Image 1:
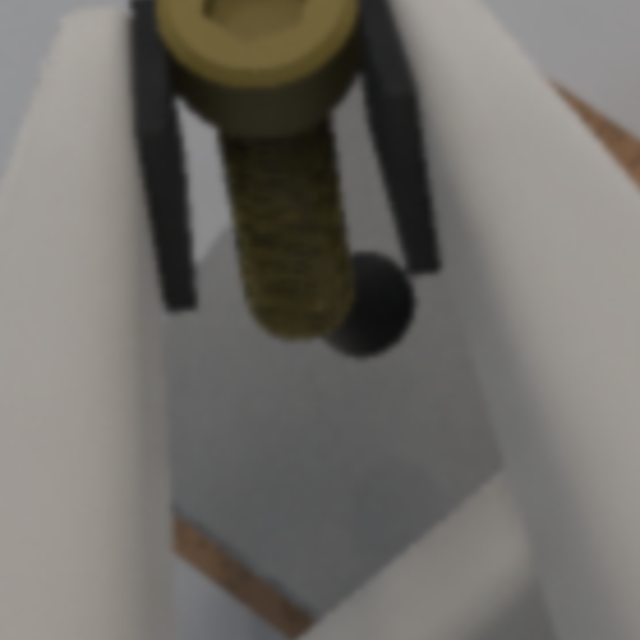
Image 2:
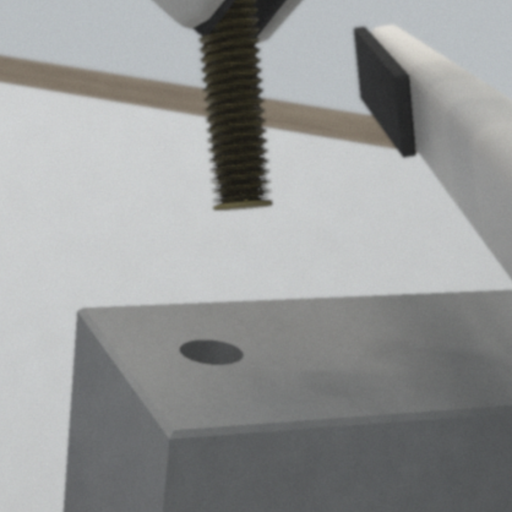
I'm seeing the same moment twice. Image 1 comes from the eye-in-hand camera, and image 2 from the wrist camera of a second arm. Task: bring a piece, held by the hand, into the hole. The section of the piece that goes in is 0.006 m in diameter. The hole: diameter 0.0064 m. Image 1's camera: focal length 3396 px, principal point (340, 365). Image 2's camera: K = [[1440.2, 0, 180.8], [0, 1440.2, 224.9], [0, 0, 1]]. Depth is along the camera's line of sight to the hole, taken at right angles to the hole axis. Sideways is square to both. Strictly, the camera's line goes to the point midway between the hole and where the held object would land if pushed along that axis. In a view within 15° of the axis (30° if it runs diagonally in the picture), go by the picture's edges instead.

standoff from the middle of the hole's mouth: 15.2 mm
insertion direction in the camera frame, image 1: [0.25, 0.13, 0.96]
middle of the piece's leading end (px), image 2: (243, 208)

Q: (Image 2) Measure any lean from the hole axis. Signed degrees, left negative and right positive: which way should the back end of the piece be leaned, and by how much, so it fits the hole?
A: +11°

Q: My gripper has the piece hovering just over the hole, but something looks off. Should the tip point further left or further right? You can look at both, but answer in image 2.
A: Further left.
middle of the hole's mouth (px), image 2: (211, 352)
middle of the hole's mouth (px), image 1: (362, 304)
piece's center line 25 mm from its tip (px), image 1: (264, 53)
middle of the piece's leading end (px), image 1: (299, 295)
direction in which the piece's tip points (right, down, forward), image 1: [0.06, 0.44, 0.89]

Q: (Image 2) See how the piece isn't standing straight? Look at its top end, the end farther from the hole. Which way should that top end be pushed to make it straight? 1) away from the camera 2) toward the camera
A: 2

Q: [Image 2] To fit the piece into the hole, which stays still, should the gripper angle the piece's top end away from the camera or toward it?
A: Angle the top end 19 degrees toward the camera.
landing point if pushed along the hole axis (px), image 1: (367, 333)
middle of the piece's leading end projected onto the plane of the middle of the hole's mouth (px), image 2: (227, 356)
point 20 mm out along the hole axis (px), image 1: (270, 250)
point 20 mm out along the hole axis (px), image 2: (231, 155)

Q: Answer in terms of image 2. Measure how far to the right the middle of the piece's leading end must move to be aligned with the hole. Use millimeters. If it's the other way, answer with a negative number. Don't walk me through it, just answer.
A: -1.6

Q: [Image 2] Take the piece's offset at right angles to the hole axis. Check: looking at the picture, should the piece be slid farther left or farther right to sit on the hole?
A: Farther left
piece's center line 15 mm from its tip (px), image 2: (229, 50)

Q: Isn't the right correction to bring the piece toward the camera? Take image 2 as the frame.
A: No
